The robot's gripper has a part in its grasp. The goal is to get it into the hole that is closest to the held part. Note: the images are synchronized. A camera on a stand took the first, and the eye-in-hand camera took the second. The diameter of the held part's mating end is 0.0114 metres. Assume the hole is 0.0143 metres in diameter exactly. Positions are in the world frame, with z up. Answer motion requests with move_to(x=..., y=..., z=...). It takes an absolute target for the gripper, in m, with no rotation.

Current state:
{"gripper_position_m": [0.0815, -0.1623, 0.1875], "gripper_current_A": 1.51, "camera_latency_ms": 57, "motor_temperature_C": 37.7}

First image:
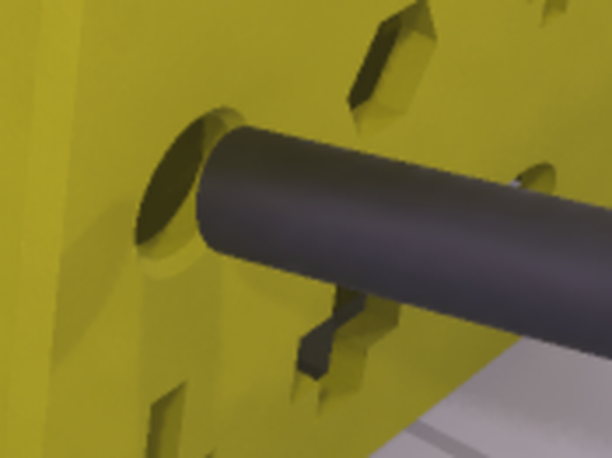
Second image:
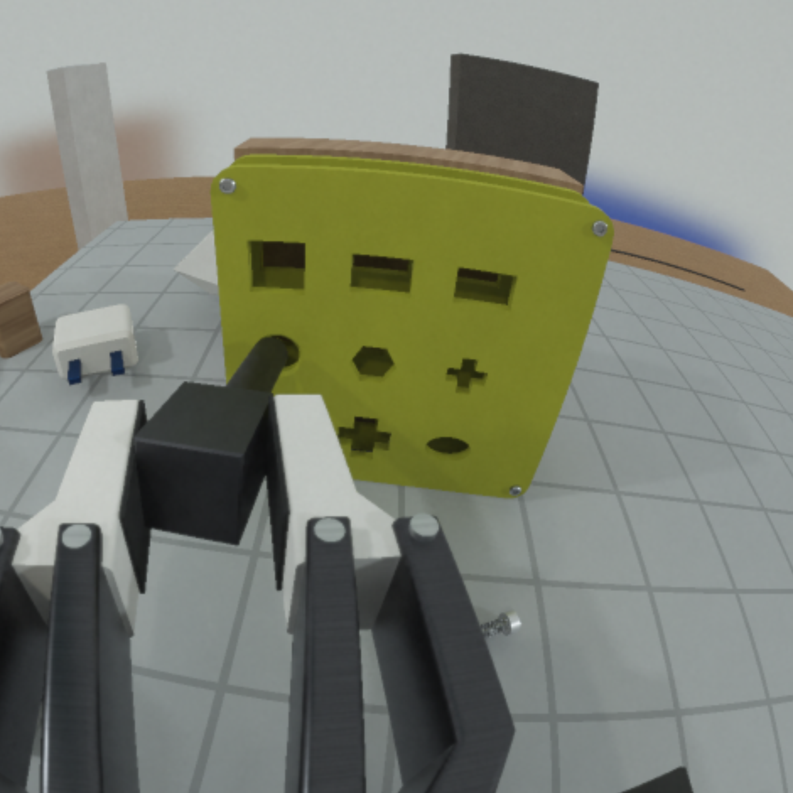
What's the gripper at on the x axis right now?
0.0815 m
